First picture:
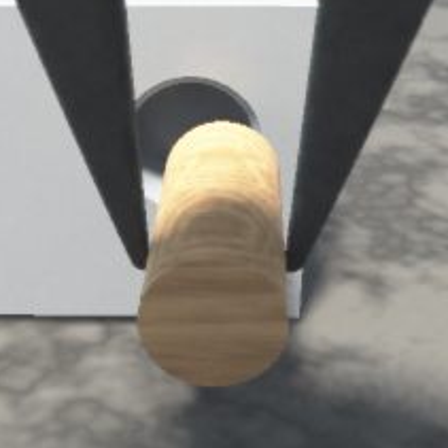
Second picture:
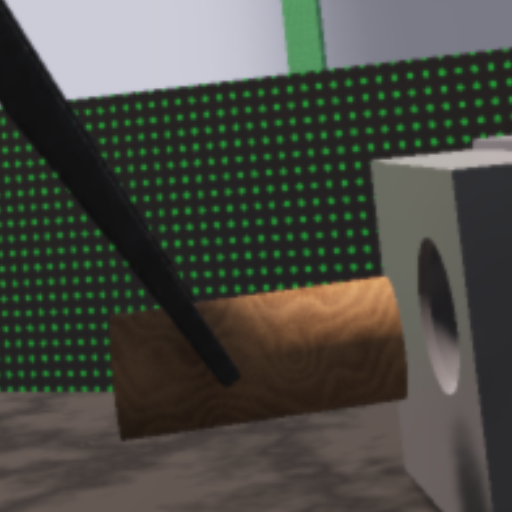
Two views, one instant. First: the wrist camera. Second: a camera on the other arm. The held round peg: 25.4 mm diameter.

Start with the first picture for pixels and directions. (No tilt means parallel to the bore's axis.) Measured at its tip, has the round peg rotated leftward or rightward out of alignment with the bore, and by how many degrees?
Rightward, 2°
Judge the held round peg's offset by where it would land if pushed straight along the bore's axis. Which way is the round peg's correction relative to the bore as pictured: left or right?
Left
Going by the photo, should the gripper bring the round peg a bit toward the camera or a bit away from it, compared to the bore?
A bit toward the camera, 2.4 mm.
